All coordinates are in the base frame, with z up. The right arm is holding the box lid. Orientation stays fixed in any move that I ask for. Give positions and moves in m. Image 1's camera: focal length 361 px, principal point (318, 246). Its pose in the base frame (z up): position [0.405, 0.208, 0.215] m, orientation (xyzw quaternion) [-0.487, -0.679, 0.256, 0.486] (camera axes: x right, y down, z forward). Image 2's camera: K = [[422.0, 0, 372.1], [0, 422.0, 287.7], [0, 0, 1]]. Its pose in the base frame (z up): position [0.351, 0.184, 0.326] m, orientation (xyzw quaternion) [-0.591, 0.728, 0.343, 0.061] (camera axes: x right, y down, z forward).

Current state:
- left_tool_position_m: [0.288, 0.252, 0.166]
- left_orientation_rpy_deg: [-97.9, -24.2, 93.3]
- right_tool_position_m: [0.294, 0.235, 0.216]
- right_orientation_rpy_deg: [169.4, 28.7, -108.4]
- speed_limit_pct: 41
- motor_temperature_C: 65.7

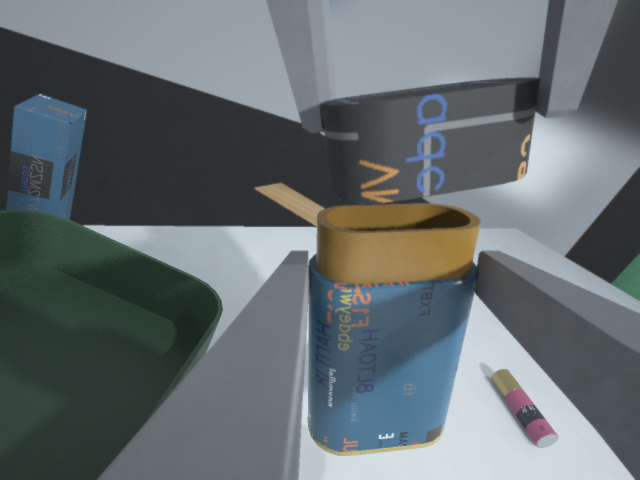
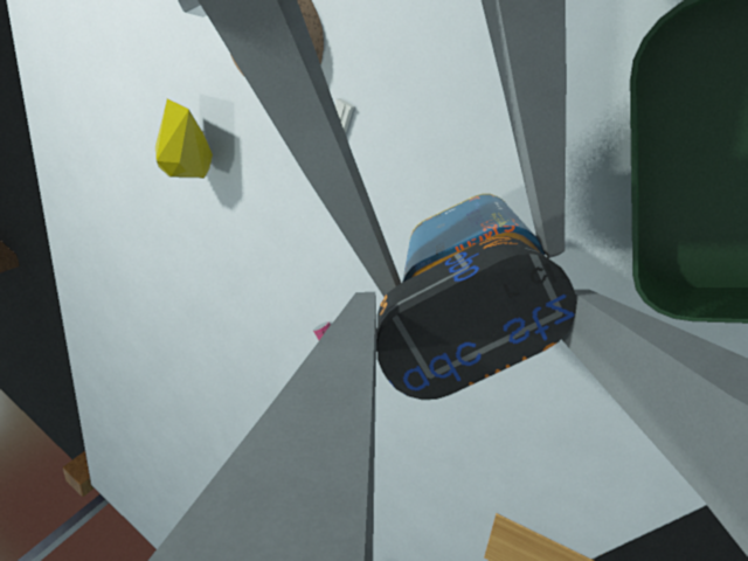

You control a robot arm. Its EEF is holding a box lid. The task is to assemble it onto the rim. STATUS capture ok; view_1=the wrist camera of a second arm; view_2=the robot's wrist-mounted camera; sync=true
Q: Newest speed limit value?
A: 41%

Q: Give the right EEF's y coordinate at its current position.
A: 0.235 m

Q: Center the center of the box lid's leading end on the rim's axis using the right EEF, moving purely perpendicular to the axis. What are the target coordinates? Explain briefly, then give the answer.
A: Now at [0.294, 0.235, 0.216]
Move by [-0.005, -0.006, -0.002]
x: 0.294 - 0.005 = 0.289
y: 0.235 - 0.006 = 0.229
z: 0.216 - 0.002 = 0.214
Final answer: [0.289, 0.229, 0.214]

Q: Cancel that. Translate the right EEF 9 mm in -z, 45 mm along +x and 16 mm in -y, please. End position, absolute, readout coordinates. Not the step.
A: [0.339, 0.219, 0.207]
